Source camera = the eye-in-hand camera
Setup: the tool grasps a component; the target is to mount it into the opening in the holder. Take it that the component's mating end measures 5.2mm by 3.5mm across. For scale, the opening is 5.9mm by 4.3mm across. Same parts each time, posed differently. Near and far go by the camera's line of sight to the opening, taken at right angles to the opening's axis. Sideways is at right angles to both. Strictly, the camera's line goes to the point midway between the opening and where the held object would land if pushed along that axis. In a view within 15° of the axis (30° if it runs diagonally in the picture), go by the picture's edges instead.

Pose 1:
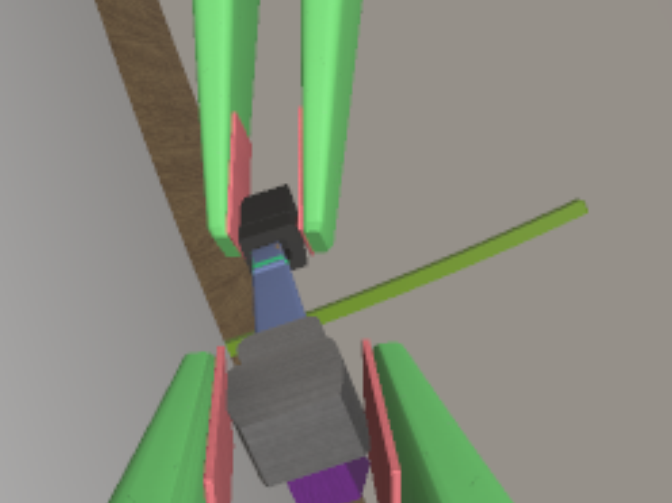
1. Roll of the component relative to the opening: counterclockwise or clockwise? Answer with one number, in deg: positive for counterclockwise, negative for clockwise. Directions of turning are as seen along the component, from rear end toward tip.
0.8

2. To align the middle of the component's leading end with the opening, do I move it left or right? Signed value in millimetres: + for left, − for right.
-1

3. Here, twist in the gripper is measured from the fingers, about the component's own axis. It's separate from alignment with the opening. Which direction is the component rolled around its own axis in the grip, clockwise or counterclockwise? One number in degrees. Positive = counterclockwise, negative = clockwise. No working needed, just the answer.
16.6

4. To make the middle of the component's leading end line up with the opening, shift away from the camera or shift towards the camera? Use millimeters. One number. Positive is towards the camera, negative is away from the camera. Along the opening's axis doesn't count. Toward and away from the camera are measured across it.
-4

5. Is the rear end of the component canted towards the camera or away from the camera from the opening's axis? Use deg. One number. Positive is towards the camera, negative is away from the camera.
0.8

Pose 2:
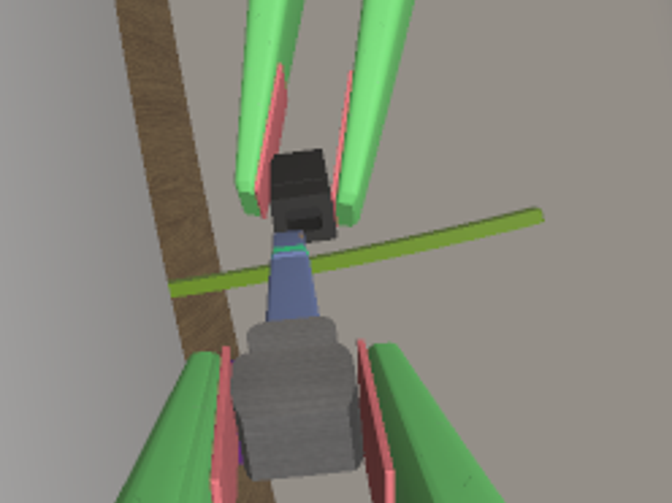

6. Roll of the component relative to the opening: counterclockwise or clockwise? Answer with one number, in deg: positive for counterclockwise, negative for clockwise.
-1.5

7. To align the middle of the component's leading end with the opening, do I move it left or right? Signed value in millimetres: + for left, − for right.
-3

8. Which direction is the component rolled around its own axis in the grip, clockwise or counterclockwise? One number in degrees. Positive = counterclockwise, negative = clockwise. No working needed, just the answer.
3.8

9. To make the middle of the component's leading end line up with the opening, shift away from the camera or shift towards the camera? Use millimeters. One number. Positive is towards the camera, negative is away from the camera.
2

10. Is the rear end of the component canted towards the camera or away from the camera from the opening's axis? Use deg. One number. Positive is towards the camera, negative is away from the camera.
1.0

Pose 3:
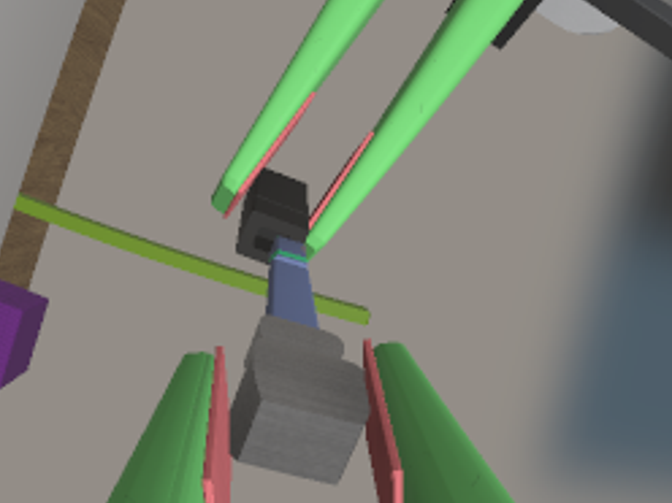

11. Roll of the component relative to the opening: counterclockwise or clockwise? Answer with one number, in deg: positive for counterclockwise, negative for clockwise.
3.3

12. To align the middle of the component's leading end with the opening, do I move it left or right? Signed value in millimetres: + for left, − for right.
3

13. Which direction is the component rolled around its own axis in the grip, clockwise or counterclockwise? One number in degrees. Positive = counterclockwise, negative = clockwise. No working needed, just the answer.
-21.4

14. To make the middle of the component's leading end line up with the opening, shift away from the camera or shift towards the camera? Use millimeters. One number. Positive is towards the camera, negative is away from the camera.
-1

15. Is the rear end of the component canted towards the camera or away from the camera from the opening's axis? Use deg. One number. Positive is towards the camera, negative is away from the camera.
2.0

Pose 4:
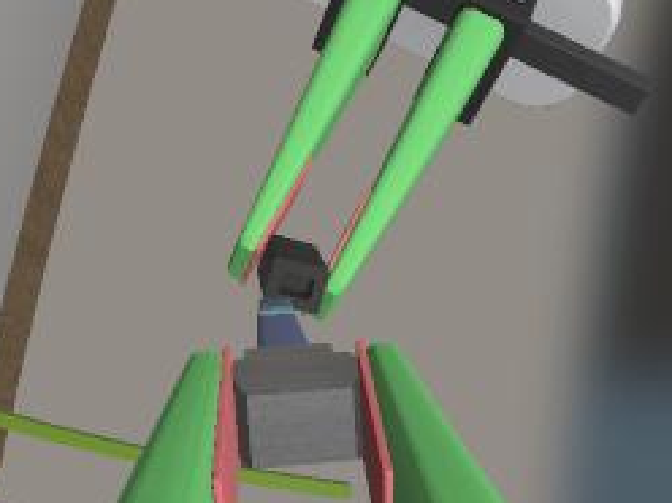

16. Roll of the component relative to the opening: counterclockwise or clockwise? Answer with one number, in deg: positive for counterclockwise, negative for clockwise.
19.3

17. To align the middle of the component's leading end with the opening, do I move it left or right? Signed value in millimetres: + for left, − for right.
-4

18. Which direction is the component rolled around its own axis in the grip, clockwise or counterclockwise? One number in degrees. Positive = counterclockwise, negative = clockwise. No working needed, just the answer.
0.4

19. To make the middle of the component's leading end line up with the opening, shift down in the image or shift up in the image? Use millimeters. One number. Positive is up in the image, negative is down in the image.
1

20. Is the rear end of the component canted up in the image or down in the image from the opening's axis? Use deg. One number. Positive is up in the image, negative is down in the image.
2.0

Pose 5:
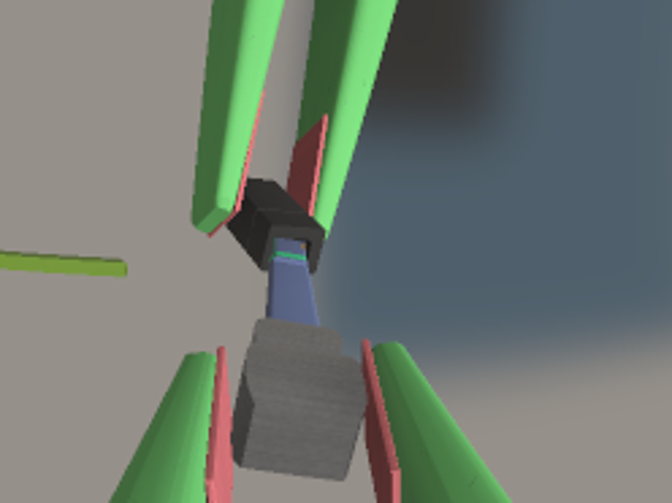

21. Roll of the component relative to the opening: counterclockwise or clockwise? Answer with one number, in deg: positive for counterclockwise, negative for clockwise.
2.0

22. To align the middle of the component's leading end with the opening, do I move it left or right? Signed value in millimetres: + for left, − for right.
-1

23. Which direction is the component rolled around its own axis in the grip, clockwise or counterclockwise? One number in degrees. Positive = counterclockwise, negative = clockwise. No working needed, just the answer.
-14.0

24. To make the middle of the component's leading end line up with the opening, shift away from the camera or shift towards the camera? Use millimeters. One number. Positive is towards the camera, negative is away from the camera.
-2

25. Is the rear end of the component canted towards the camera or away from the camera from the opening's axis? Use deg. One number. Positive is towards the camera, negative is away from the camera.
16.2

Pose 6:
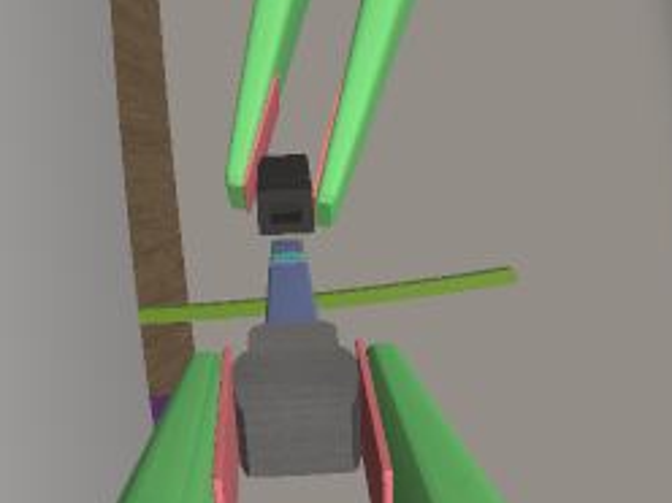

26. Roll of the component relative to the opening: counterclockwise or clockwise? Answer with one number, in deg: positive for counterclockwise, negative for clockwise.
0.0

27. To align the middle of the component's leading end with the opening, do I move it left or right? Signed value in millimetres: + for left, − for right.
0

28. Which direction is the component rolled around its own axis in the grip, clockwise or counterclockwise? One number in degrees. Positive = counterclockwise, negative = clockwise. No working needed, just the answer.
0.0

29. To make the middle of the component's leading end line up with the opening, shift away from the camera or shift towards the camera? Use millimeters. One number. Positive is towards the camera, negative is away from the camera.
0

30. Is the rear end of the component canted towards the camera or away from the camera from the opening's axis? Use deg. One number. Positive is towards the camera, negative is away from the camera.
0.0

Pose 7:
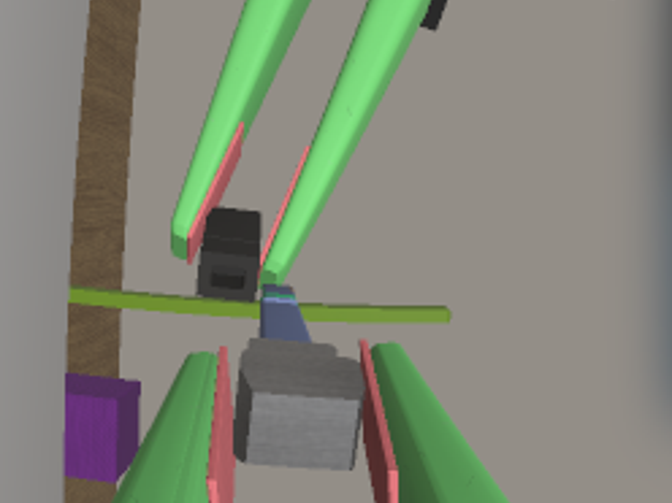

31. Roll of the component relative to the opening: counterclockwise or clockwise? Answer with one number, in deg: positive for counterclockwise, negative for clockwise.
-0.1

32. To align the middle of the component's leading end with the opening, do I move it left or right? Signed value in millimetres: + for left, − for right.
8

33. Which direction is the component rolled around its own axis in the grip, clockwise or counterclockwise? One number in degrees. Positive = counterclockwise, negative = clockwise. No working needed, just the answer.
-9.4

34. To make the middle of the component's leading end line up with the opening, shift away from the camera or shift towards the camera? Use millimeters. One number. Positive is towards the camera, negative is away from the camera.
1

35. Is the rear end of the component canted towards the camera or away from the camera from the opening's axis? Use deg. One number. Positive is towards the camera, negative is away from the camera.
9.6

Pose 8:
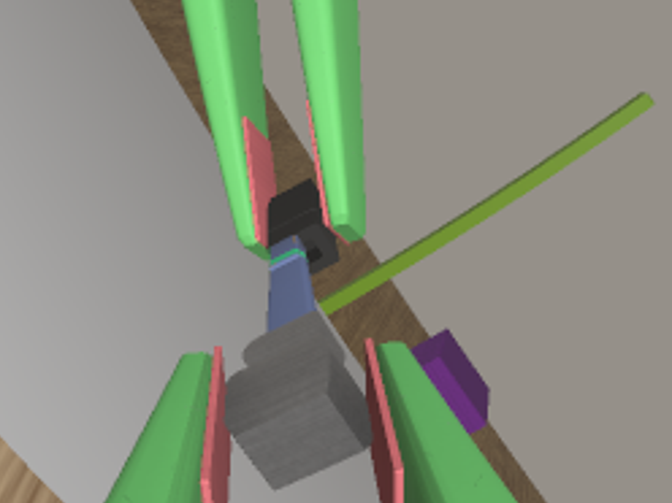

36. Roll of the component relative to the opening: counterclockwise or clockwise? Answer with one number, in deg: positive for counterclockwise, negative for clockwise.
-0.9

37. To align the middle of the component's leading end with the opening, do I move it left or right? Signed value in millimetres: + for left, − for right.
-3

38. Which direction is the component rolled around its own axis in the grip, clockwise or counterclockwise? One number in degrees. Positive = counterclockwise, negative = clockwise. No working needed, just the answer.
26.3

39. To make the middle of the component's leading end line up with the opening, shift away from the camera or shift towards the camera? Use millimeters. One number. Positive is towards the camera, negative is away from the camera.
-6

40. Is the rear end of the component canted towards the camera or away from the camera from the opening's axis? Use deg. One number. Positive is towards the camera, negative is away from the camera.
2.4
